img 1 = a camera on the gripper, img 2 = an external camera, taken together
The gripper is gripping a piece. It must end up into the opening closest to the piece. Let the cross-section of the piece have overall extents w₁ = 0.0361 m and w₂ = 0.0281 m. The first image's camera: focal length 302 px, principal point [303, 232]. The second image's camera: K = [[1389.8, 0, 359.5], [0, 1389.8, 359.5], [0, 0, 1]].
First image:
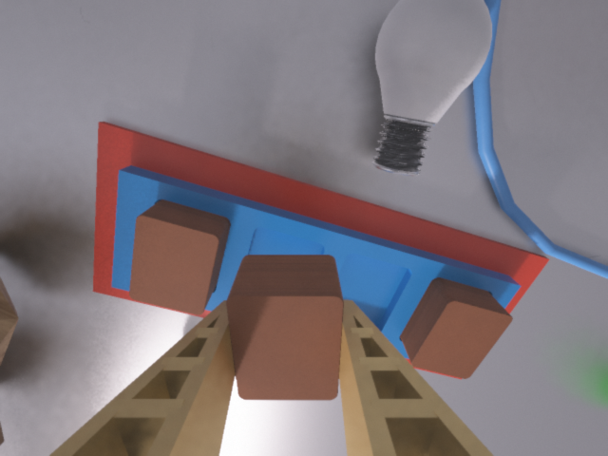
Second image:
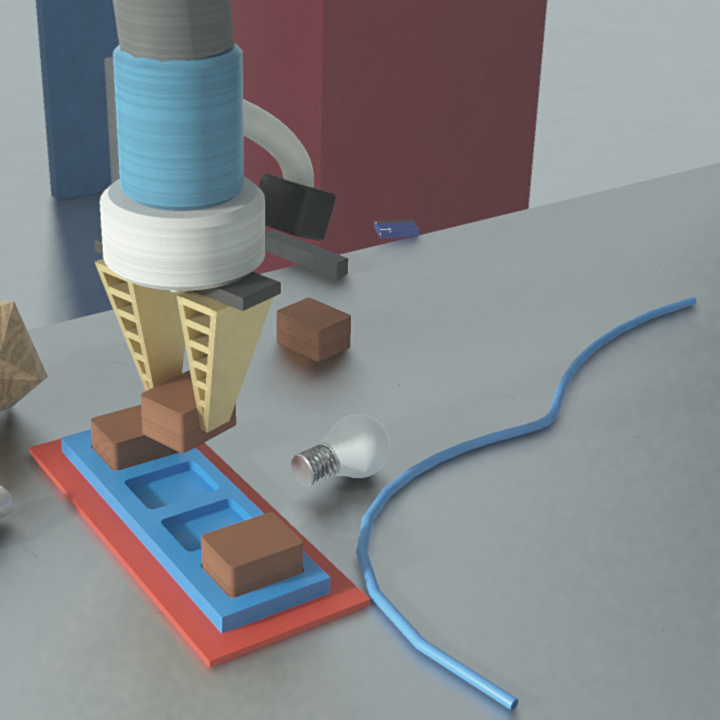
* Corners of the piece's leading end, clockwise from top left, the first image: [241, 254], [336, 254], [331, 346], [250, 346]
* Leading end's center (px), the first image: [289, 303]
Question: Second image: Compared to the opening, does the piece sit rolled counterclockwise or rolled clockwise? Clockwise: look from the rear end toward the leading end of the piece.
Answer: Counterclockwise
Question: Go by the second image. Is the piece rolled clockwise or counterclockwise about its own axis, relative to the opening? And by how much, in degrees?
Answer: Counterclockwise, 17°
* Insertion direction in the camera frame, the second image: [-0.03, 0.89, 0.46]
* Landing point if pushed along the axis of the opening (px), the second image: [191, 482]
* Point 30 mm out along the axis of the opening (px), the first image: [272, 322]
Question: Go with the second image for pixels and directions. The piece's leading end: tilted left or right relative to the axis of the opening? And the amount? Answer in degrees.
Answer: 0°
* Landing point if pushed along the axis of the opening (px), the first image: [292, 258]
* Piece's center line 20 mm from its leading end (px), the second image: [188, 391]
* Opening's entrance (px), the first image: [279, 274]
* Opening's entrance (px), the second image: [171, 484]
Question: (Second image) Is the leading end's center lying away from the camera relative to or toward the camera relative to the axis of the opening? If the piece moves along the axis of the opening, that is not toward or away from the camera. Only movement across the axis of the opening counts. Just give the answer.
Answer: Away
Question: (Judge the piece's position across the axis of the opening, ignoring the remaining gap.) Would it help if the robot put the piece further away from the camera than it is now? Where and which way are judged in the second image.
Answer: No
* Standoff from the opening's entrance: 29.7 mm
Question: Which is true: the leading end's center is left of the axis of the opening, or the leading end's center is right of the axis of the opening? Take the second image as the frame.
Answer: Right
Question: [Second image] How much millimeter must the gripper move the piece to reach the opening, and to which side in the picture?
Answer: 9.4 mm to the left
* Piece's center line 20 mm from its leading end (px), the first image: [286, 351]
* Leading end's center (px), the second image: [189, 428]
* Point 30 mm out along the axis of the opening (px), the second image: [169, 429]
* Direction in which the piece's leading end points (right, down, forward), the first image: [0.00, -0.41, 0.91]
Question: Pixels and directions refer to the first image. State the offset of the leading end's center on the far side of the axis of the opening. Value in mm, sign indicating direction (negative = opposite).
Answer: -8.0
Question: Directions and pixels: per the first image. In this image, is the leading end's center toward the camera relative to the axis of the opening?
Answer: Yes
